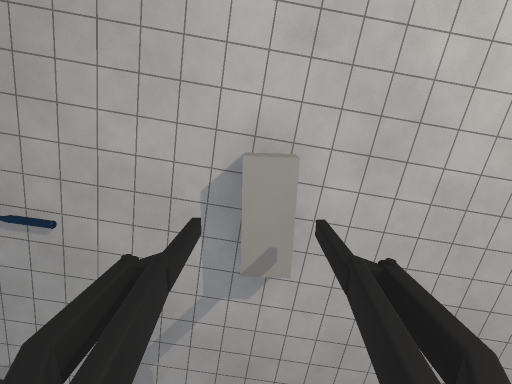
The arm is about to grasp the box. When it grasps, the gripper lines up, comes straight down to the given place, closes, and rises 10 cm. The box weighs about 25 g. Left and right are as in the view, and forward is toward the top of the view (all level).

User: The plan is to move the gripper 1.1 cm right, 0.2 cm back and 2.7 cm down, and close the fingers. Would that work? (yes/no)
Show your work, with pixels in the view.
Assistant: Open fingertips: (222, 214) and (321, 216)
Their height above the table: 1.8 cm
Way in: clear.
The fingers overlap it by 0.6 cm from their tips.
Width at the pads: 4.1 cm
Once gripped, the pads press on it head-on.
Weight: about 25 g
Center of mass: (267, 215), 0.3 cm horizontally from the middle of where it's gripped
The pads can hold that.
Answer: yes

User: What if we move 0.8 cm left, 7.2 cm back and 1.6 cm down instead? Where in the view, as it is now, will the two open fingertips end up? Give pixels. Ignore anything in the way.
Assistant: (201, 298) and (296, 300)

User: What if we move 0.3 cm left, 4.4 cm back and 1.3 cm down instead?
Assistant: (204, 270) and (304, 272)

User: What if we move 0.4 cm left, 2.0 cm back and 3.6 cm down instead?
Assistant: (207, 230) and (300, 231)
